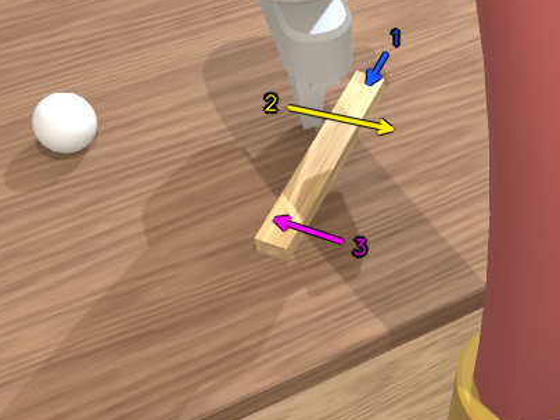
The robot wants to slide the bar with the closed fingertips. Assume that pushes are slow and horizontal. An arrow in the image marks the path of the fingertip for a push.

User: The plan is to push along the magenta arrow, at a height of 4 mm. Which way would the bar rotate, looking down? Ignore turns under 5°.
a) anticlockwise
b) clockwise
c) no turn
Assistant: b
